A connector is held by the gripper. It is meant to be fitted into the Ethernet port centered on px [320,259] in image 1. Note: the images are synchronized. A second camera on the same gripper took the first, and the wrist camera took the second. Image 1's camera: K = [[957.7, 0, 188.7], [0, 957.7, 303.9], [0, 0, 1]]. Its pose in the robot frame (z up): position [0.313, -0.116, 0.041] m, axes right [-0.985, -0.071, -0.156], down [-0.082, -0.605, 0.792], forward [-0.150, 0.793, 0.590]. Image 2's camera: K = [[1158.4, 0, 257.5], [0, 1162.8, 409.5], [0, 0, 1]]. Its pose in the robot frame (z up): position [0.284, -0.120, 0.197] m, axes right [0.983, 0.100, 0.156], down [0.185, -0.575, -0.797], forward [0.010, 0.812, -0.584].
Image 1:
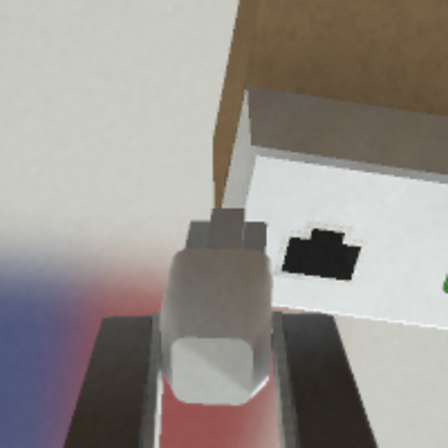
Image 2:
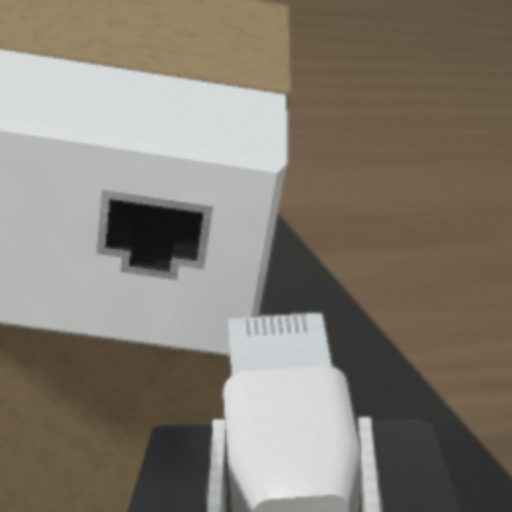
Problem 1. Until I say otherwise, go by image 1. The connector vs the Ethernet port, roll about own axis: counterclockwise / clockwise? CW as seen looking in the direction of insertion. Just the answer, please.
Counterclockwise
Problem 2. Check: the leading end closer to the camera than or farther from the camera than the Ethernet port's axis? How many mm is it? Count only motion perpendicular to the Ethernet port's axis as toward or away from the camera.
Closer, 11.9 mm
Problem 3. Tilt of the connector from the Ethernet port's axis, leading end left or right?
Right
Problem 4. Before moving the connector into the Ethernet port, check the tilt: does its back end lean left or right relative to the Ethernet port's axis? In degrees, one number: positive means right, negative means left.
-4.0
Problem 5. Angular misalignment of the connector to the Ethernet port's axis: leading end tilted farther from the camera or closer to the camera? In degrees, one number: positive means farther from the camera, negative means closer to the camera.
4.7
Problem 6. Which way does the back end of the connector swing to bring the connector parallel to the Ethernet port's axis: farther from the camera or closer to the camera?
Farther
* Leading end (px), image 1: (228, 240)
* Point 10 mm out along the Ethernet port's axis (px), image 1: (326, 294)
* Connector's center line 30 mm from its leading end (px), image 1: (214, 353)
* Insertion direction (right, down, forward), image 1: [0.02, -0.60, 0.80]
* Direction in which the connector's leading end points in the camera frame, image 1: [0.10, -0.53, 0.84]
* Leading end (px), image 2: (275, 336)
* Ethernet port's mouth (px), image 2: (153, 230)
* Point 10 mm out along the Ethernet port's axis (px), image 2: (146, 268)
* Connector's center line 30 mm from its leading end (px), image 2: (297, 504)
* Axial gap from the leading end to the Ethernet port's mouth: 9.6 mm
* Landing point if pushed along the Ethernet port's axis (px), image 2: (275, 297)
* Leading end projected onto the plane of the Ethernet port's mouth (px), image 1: (227, 207)
